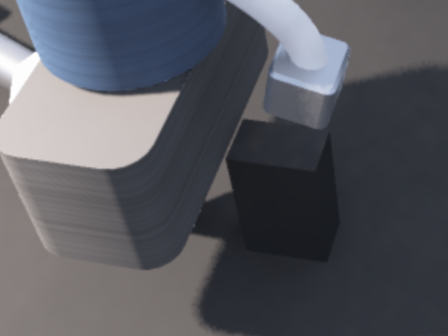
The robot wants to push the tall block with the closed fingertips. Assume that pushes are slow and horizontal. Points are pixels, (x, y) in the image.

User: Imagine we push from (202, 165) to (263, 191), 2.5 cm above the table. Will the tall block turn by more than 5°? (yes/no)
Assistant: no
